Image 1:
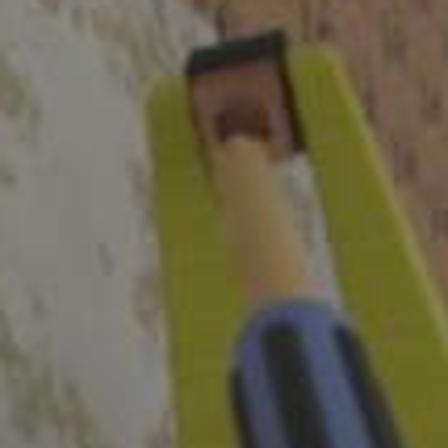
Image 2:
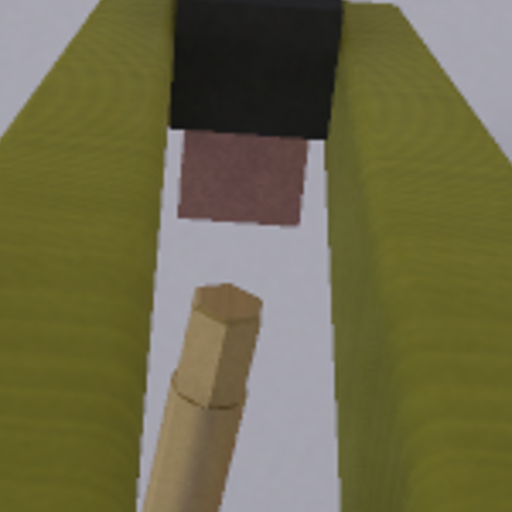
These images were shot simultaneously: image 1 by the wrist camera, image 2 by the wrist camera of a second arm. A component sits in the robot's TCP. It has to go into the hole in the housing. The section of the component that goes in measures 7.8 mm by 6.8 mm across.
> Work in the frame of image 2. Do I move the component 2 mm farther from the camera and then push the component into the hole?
Not yet. Swing the component's rear end 6° right and 6° farther from the camera, pivoting on its tip. Then make that move, and push it straight in.
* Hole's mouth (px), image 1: [242, 126]
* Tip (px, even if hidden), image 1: [240, 161]
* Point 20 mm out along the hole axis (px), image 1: [234, 160]
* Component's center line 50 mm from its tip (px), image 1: [278, 295]
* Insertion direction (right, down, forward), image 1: [0.02, -0.43, 0.90]
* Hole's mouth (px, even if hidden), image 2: [238, 185]
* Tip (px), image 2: [228, 300]
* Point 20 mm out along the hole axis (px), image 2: [222, 350]
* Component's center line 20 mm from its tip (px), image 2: [190, 467]
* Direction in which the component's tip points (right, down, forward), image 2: [0.20, -0.92, -0.35]
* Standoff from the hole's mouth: 12 mm
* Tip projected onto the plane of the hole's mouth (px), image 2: [239, 197]
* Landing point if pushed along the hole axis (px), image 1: [245, 140]
